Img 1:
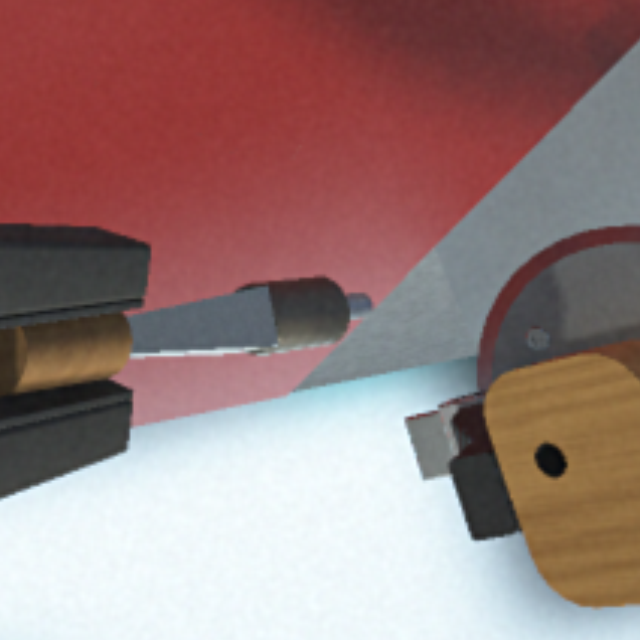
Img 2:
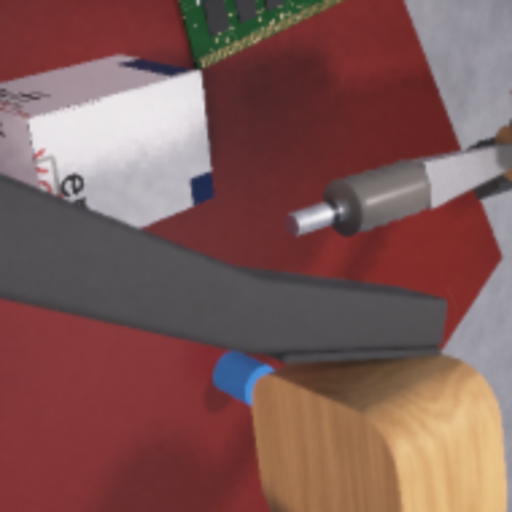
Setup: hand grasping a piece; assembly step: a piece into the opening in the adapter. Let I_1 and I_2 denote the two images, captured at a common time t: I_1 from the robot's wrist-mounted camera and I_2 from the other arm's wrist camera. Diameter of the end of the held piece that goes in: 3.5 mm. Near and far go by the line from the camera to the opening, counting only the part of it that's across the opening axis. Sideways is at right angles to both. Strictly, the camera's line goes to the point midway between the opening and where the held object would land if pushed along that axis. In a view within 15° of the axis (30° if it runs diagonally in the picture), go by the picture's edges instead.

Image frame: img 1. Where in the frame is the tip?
(362, 305)
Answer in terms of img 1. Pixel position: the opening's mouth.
(550, 460)
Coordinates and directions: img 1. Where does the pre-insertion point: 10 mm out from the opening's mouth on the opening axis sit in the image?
(514, 477)
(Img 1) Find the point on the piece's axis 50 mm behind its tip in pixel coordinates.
(100, 339)
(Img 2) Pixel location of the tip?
(291, 224)
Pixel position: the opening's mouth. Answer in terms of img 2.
(405, 391)
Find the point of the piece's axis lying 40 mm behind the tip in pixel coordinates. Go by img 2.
(474, 165)
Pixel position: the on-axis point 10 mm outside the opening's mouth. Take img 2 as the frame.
(459, 364)
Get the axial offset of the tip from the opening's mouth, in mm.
1.8 mm
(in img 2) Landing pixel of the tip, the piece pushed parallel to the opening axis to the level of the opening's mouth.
(281, 227)
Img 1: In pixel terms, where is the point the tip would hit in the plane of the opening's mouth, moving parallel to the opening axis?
(369, 304)
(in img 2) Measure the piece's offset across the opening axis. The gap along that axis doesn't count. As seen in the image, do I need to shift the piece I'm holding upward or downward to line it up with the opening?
downward
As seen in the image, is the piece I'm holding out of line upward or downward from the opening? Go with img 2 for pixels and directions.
upward
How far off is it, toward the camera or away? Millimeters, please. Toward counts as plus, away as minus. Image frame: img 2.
-13.7 mm
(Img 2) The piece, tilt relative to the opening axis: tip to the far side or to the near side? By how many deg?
Near side, 1 degree
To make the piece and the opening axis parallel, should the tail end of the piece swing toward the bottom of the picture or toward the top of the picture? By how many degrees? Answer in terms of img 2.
Down, 1 degree
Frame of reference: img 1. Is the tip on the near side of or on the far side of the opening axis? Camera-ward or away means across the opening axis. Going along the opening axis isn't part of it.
Far side
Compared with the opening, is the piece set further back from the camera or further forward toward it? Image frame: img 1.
Further back
